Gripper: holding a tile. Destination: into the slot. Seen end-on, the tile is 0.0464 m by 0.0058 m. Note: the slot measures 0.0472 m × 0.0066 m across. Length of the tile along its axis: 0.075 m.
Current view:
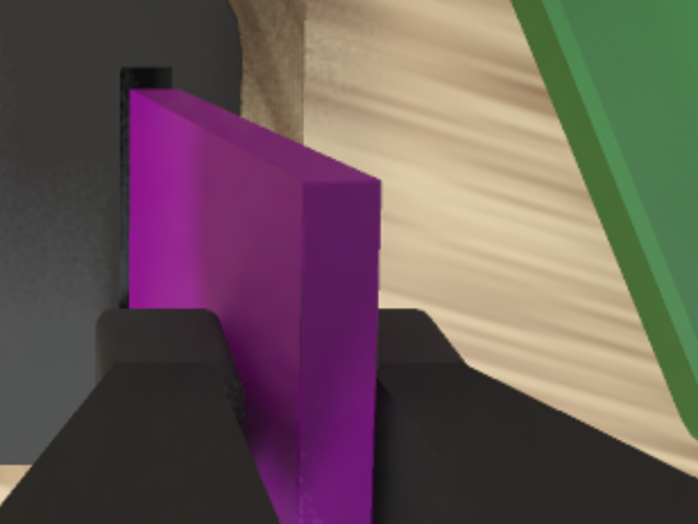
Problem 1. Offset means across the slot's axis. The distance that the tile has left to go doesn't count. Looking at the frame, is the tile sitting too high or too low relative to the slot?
Too low

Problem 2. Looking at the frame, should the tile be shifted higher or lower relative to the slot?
Higher

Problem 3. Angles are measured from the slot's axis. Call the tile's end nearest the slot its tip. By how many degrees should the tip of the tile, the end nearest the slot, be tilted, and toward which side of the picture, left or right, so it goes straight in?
6° to the right
